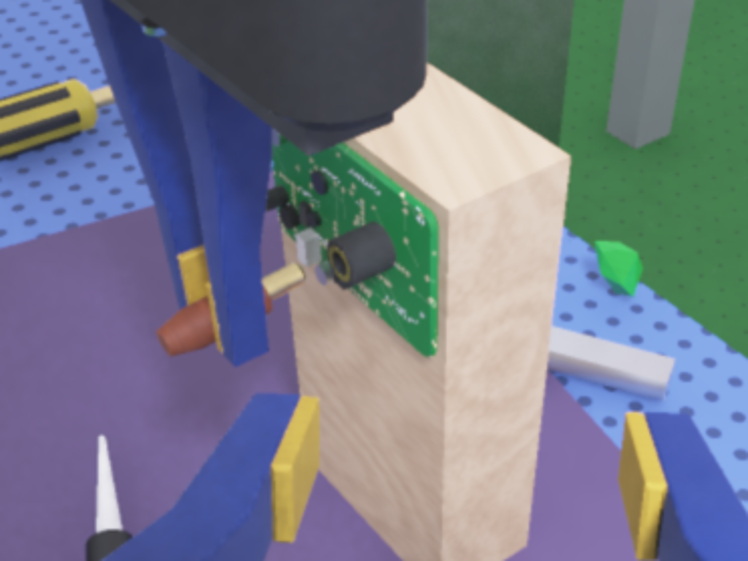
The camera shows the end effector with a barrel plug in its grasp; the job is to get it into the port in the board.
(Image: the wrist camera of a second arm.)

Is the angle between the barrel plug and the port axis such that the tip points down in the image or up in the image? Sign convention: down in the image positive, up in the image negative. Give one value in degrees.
-4
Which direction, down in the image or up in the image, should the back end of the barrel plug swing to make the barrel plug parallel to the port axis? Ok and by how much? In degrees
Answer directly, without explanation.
up, 4°
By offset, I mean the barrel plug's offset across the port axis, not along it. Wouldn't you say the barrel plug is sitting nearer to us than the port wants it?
No
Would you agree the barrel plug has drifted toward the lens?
No
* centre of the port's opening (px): (339, 263)
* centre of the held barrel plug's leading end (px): (300, 271)
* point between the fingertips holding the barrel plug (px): (223, 329)
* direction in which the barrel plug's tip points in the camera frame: [0.78, -0.49, 0.38]
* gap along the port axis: 9 mm
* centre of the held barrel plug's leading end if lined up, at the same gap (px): (309, 277)
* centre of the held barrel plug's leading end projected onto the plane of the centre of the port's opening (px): (331, 258)
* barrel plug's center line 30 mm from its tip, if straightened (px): (186, 322)
